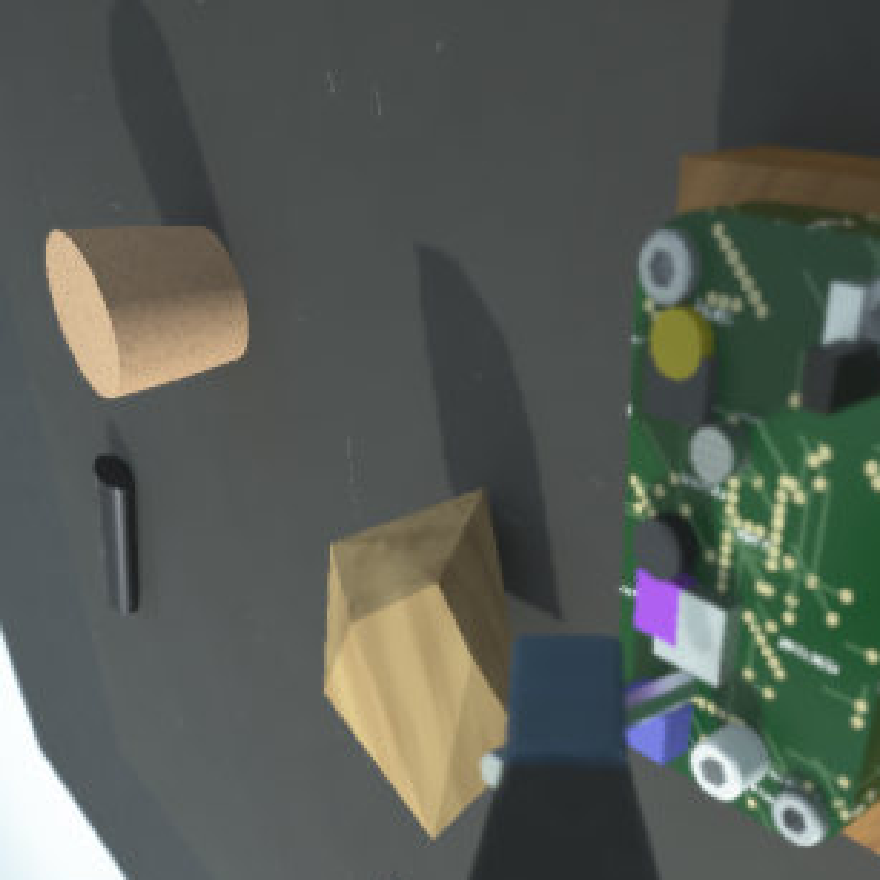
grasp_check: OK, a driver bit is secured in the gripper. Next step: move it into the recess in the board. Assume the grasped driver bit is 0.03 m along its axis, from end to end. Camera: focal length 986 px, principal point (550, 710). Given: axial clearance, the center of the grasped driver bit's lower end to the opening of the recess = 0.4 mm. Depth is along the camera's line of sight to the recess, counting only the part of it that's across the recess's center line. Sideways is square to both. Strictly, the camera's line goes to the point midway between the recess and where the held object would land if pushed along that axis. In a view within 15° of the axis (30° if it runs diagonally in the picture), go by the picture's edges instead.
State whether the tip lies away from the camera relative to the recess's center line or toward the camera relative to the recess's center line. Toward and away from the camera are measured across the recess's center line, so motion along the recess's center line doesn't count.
Toward
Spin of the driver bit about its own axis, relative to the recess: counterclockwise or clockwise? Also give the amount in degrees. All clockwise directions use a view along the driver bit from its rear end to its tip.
Unclear from this view: probably between 14° clockwise and 19° counterclockwise. I'd look again from closer, or from another side.
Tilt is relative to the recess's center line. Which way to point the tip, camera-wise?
Toward the camera.
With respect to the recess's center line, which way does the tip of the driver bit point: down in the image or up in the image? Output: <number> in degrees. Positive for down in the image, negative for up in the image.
3
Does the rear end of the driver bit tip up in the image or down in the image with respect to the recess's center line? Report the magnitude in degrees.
Up, 3°
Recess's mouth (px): (713, 771)
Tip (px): (686, 686)
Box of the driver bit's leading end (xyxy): [674, 670, 699, 701]
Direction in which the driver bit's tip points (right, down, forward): [0.70, -0.29, 0.65]
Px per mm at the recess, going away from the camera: 5.4
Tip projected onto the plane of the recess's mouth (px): (688, 684)
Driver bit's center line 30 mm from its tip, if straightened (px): (483, 799)
